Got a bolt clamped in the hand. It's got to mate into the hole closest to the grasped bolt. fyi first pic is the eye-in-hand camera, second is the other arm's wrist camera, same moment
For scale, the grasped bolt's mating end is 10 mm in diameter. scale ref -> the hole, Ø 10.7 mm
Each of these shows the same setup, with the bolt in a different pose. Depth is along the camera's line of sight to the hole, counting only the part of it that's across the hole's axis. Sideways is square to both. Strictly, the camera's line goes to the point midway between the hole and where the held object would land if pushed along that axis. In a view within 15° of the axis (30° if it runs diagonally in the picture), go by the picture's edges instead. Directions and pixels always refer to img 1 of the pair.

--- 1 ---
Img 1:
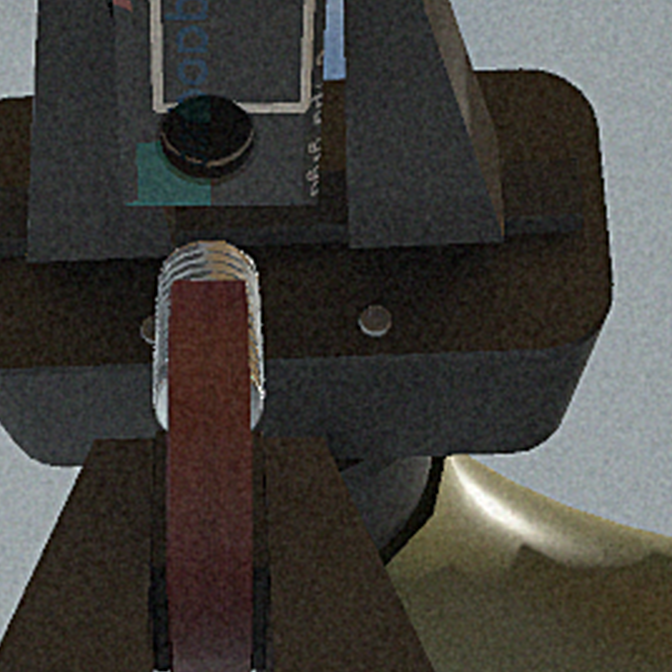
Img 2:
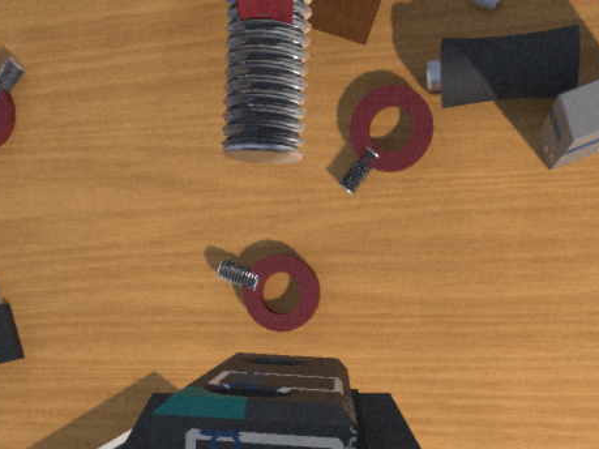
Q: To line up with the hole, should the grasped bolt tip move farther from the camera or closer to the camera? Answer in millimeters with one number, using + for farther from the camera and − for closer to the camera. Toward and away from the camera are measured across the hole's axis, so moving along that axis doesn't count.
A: 0
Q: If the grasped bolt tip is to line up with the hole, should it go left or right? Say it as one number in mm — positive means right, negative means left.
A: 0
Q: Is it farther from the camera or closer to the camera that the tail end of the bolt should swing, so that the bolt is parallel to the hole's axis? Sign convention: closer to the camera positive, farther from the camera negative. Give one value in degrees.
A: 0.0
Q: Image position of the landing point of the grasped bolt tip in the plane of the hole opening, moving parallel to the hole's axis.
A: (207, 140)

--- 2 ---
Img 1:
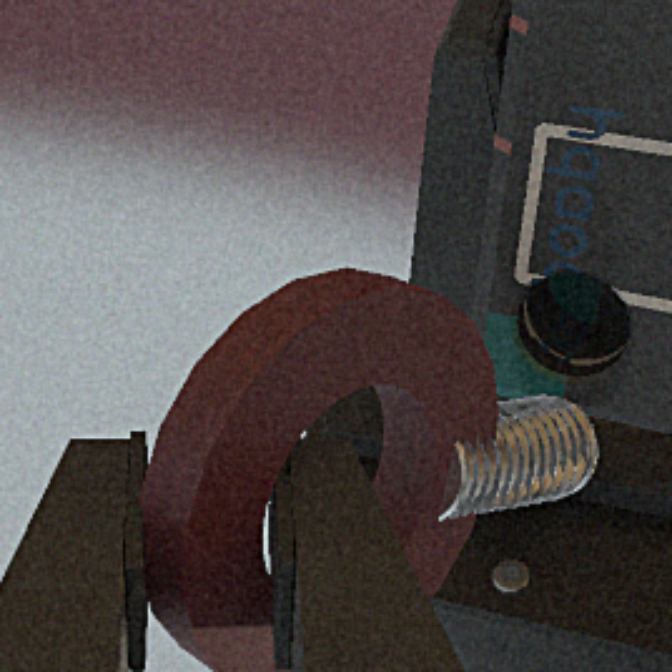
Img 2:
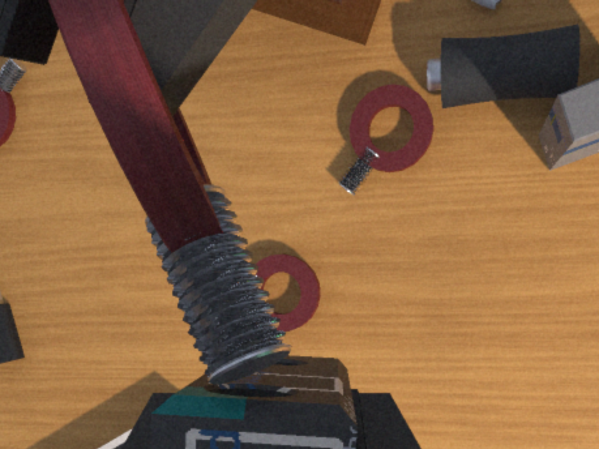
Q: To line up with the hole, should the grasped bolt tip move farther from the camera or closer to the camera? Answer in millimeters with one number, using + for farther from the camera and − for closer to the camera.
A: -10
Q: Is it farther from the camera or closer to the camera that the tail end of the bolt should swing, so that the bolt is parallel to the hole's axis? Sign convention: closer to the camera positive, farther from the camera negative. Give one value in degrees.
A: -5.1
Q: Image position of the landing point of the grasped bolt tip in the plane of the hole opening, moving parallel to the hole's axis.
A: (565, 428)

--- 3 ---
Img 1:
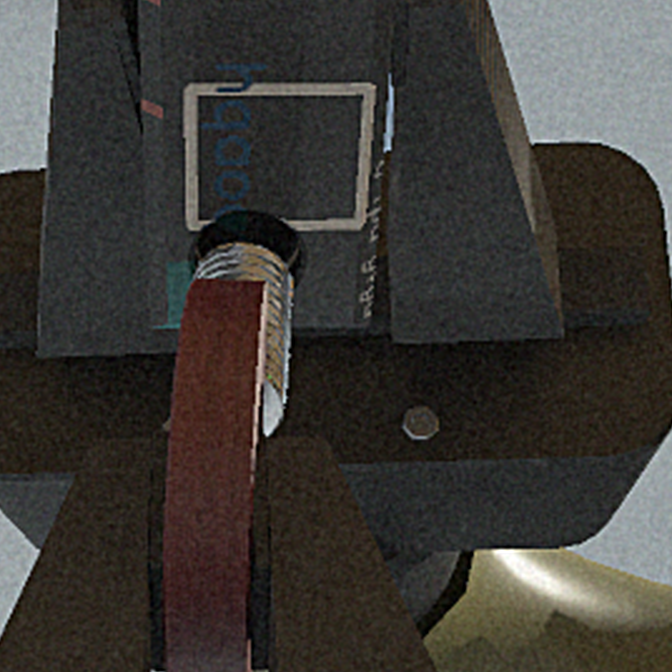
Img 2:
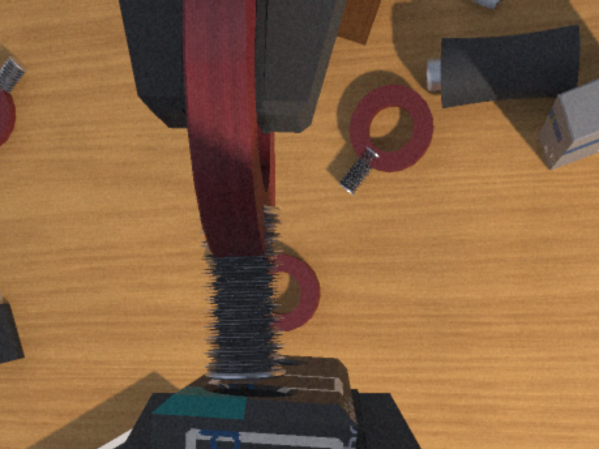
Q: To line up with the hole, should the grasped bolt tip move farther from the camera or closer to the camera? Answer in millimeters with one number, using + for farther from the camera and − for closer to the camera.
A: -1
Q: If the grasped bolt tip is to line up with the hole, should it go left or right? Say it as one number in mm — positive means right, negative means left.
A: 1
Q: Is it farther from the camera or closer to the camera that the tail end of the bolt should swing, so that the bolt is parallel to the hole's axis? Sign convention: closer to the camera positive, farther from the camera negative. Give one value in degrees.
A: -0.5
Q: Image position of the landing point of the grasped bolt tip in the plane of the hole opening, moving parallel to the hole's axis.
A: (241, 271)

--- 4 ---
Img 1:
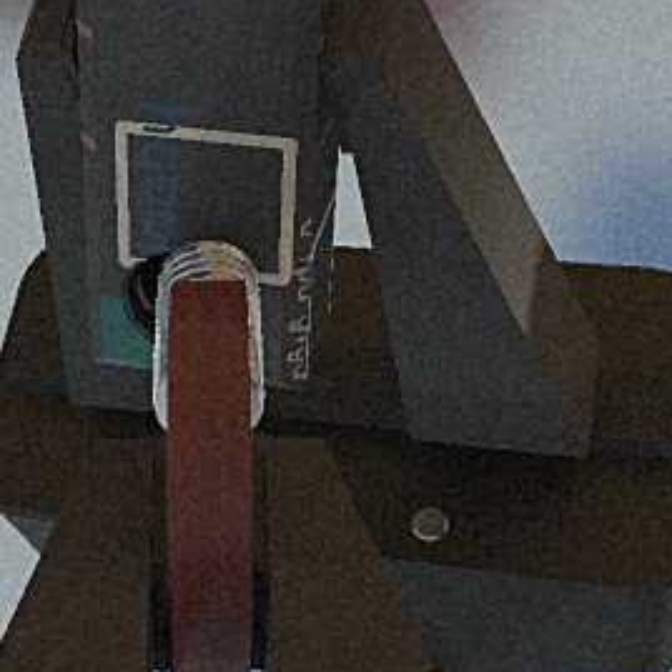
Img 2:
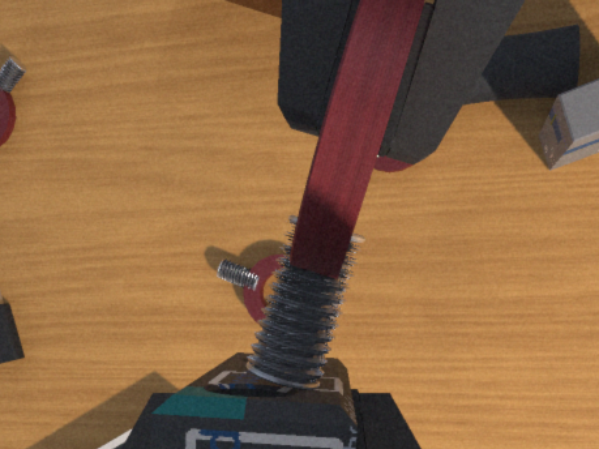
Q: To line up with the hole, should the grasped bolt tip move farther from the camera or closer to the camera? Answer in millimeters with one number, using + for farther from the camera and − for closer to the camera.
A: 5
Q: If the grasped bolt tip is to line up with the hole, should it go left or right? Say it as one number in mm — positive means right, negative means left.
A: -2
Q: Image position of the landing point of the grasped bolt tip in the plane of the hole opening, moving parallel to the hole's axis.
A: (211, 273)

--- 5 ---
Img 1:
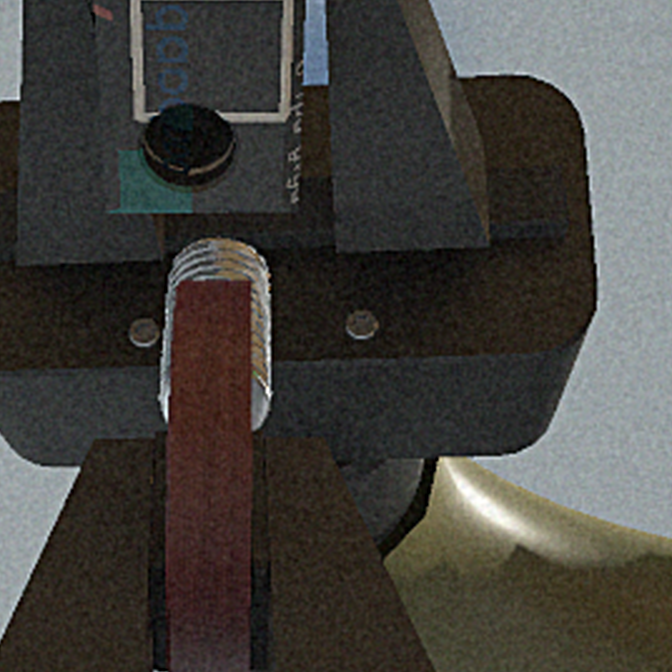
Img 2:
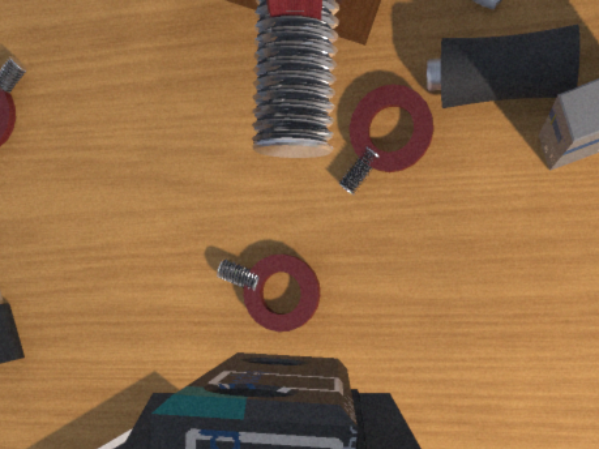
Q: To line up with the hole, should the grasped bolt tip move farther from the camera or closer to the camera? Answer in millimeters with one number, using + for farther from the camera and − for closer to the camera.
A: 2
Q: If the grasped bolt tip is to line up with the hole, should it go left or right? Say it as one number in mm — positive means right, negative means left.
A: -3
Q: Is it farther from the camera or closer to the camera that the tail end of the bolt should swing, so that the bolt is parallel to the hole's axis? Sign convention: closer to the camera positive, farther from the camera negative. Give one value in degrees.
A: 0.5
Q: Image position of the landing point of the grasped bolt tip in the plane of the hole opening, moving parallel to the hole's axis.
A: (218, 132)

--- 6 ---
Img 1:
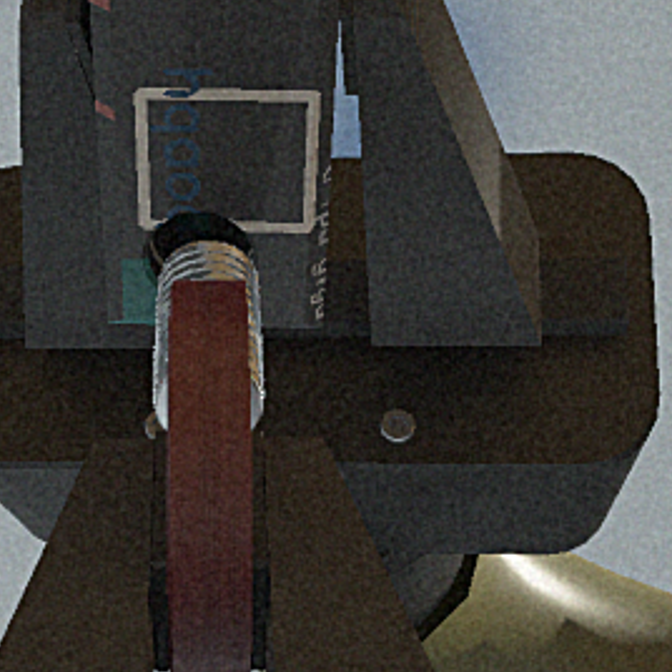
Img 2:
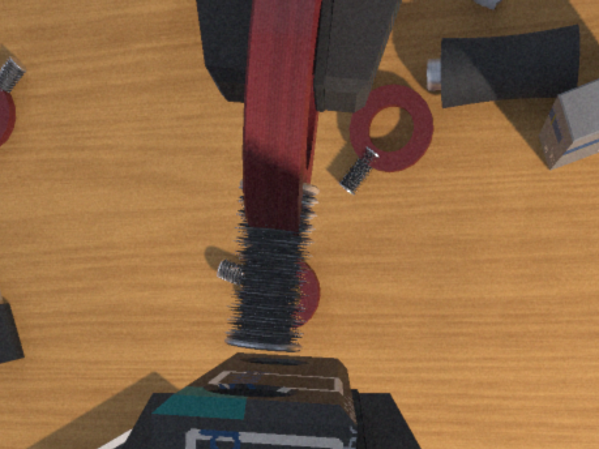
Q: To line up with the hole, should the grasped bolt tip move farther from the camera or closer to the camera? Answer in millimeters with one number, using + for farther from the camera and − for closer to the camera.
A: 1
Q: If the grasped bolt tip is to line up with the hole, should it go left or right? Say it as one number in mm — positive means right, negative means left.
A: -1
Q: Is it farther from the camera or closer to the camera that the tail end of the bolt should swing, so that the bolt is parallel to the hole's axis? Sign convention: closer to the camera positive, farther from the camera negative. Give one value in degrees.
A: -0.2
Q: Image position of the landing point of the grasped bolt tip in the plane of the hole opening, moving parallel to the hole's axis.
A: (210, 250)
